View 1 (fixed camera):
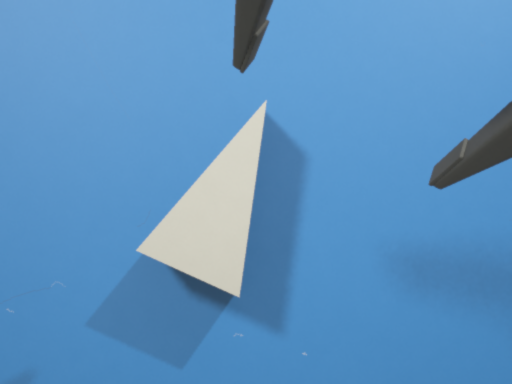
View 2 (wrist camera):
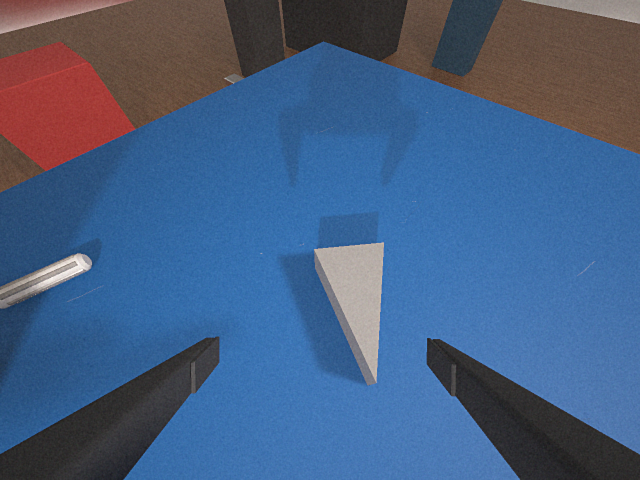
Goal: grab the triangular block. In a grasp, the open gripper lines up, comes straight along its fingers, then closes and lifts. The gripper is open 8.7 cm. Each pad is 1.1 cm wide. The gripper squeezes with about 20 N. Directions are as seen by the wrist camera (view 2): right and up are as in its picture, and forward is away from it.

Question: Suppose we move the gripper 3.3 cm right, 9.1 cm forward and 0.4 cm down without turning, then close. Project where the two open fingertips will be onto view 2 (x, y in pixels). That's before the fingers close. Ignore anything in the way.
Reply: (308, 303) and (419, 304)

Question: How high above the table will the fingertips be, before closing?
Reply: 4.6 cm

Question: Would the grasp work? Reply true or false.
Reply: false

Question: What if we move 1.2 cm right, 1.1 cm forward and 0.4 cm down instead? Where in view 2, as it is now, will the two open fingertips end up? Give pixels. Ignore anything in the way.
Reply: (254, 348) and (441, 349)

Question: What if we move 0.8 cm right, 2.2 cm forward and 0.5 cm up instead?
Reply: (252, 320) and (423, 321)

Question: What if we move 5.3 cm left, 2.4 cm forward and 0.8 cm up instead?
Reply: (135, 314) and (302, 315)
